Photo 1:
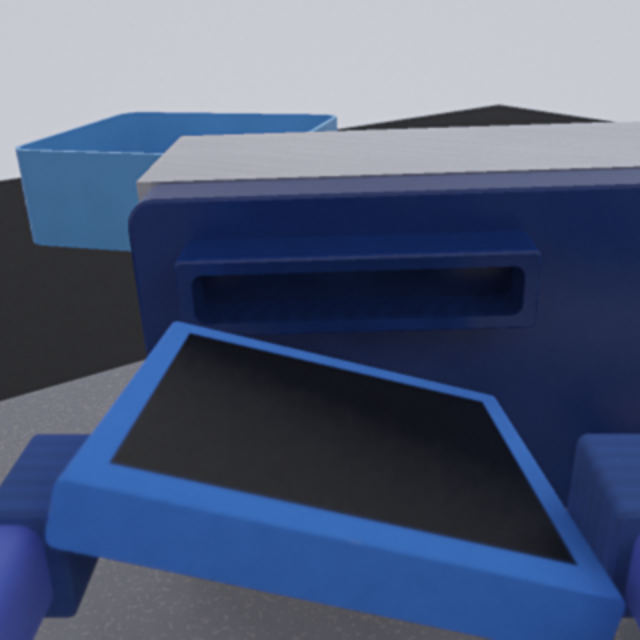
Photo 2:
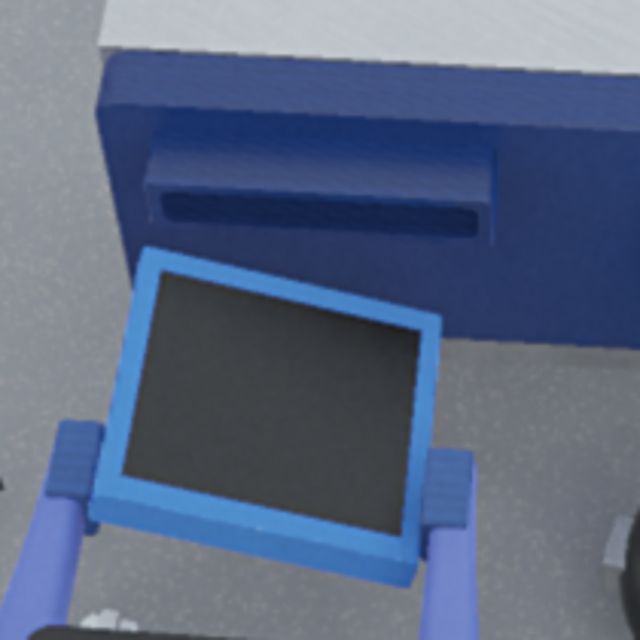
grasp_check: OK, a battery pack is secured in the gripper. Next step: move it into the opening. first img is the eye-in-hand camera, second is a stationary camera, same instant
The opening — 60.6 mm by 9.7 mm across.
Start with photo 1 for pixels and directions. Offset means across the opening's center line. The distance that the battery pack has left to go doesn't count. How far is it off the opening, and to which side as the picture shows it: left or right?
4.9 mm to the left

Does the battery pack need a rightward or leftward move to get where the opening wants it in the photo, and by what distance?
Rightward, 4.9 mm

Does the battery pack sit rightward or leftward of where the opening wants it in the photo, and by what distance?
Leftward, 4.9 mm

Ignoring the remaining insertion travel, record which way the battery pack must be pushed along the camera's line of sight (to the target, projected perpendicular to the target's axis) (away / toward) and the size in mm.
Toward, 11.3 mm

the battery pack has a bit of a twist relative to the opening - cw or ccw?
cw

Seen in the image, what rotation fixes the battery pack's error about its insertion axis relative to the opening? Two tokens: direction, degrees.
anticlockwise 16

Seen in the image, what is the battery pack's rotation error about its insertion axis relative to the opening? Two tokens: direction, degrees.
clockwise 16

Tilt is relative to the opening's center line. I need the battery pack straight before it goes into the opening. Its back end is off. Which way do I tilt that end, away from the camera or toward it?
Away from the camera.

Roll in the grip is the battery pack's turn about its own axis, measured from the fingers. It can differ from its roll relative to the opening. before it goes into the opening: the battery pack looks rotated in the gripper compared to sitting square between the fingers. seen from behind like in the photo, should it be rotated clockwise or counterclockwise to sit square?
counterclockwise

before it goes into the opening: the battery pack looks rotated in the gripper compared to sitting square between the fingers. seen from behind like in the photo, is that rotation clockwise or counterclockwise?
clockwise

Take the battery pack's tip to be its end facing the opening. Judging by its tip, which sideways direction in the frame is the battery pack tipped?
Left

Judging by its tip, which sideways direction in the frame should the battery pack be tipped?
Right

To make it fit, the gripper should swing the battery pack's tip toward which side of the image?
Right
